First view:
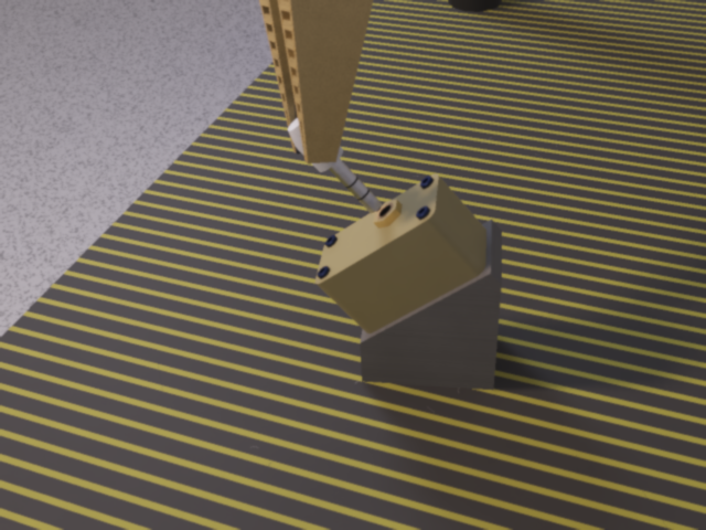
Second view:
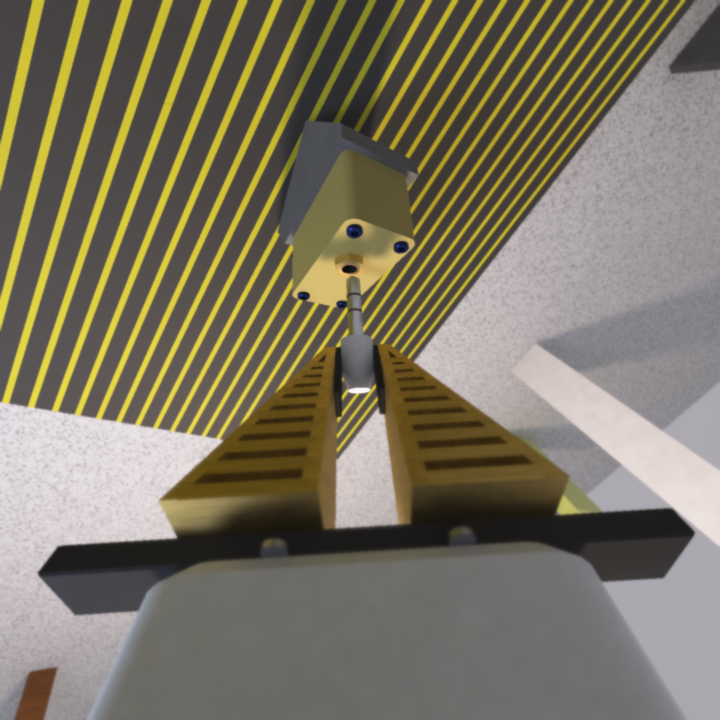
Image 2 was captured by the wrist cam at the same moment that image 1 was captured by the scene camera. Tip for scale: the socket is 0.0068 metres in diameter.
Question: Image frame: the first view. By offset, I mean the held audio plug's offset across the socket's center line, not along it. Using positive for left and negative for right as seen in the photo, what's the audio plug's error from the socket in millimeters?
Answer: +2.0 mm
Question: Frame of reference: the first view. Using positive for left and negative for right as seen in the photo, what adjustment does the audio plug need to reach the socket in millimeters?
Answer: -2.0 mm
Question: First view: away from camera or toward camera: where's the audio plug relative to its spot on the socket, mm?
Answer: toward camera, 1.5 mm
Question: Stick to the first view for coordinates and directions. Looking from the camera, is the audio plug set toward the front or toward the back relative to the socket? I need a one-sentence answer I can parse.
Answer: It is set toward the front.
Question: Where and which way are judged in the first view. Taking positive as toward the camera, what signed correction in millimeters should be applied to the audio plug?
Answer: -1.5 mm
